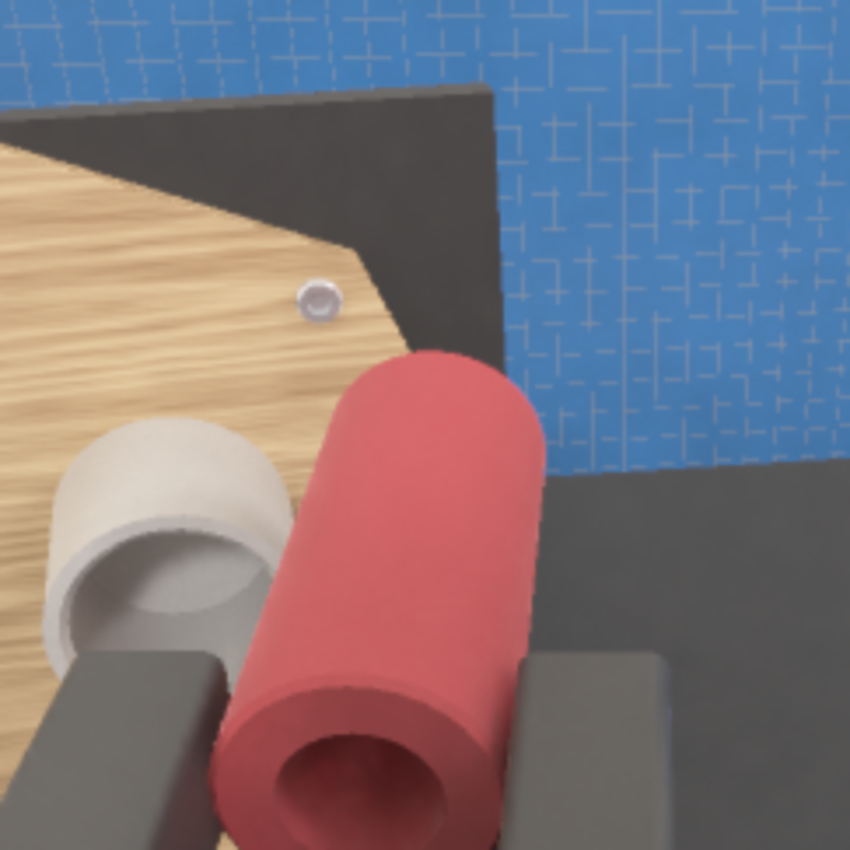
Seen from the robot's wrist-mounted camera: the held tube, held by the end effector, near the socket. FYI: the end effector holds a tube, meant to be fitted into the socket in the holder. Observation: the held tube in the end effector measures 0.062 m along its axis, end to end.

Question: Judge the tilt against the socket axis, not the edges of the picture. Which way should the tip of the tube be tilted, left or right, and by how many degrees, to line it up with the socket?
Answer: Left, 15 degrees
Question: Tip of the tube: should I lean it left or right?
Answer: Left.
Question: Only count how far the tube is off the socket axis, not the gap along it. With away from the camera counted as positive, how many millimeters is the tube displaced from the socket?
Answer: -24 mm
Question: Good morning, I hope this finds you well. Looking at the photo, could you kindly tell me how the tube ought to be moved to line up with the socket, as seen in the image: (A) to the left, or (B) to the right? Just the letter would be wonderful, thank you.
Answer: A
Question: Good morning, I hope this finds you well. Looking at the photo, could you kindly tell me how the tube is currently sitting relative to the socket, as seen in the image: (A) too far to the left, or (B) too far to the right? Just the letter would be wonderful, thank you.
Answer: B
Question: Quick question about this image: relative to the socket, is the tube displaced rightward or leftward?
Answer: It's displaced rightward.
